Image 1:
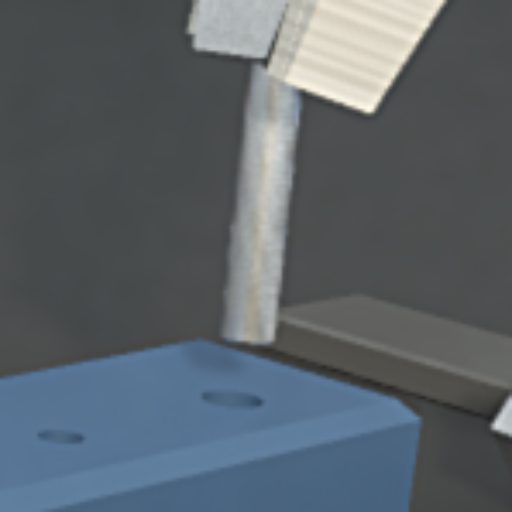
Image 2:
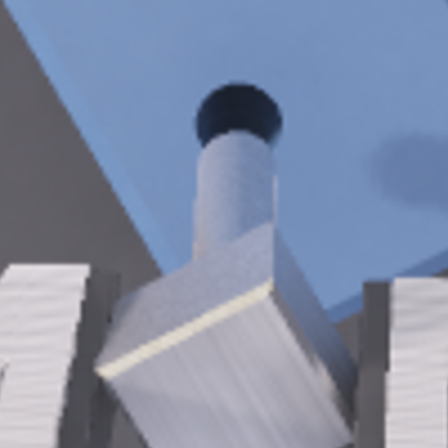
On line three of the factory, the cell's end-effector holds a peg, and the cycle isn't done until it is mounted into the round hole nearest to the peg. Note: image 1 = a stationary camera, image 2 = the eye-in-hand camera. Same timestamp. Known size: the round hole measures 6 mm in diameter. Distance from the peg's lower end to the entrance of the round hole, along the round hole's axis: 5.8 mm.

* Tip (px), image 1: (246, 339)
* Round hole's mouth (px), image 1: (232, 399)
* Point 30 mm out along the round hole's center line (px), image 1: (269, 89)
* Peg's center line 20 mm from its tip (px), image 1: (269, 130)
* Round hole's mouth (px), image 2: (239, 124)
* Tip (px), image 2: (237, 167)
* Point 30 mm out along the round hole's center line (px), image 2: (202, 299)
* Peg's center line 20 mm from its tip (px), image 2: (234, 290)
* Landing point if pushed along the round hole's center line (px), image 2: (243, 136)
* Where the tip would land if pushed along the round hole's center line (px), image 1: (239, 398)
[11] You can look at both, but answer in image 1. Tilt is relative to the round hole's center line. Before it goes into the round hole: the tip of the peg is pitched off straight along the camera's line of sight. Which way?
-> Toward the lens
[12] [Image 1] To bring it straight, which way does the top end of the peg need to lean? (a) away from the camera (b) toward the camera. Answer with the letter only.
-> b
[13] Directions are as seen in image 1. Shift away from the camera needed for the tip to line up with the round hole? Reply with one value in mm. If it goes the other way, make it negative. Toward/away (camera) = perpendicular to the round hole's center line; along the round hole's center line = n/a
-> -1
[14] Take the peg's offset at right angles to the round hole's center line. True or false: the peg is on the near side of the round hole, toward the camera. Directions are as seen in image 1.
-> False
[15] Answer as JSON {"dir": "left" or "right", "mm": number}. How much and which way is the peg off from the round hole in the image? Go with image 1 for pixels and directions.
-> {"dir": "right", "mm": 1}
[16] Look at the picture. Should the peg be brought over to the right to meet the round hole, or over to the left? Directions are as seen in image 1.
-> left
